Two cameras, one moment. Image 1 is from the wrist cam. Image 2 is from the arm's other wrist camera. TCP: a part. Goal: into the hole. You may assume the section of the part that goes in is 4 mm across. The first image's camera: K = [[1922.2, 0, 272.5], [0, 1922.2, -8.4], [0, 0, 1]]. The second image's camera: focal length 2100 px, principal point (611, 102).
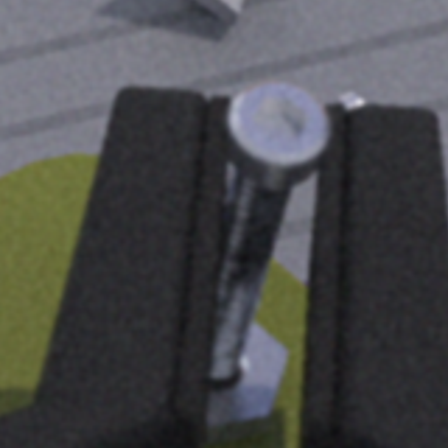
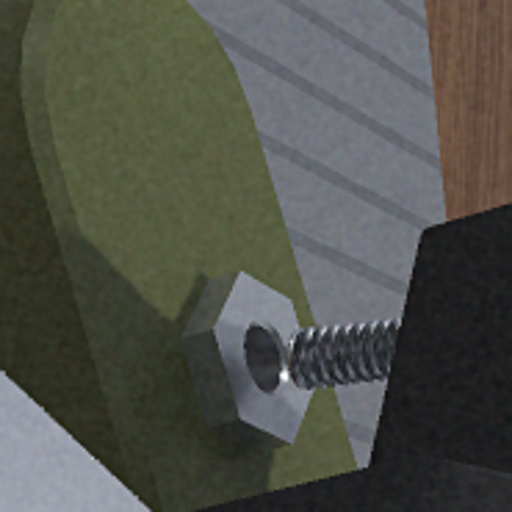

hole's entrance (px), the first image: (213, 366)
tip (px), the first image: (215, 355)
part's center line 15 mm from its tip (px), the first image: (245, 245)
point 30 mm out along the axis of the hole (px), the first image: (226, 97)
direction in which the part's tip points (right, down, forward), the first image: [-0.16, 0.64, 0.75]
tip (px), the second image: (299, 359)
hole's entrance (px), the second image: (266, 357)
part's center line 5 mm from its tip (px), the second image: (371, 351)
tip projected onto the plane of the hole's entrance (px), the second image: (265, 369)
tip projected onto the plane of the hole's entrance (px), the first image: (214, 375)

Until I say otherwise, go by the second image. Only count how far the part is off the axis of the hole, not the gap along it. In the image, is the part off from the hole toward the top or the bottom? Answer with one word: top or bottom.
bottom

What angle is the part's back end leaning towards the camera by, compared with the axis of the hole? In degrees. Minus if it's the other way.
-2

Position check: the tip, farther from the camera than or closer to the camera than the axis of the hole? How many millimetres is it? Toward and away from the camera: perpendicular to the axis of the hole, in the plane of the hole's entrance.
0.5 mm closer
